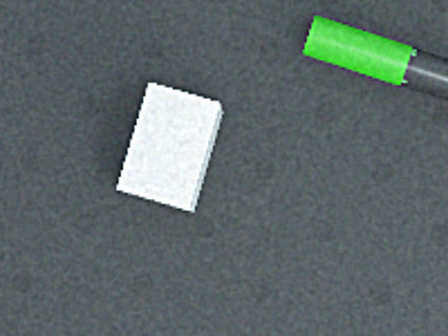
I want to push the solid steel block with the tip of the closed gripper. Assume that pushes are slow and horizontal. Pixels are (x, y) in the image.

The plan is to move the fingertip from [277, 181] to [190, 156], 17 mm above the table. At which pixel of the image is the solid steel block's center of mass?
[172, 149]

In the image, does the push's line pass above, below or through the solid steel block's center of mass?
Through it

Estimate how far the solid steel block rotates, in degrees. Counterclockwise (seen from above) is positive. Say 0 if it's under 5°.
0
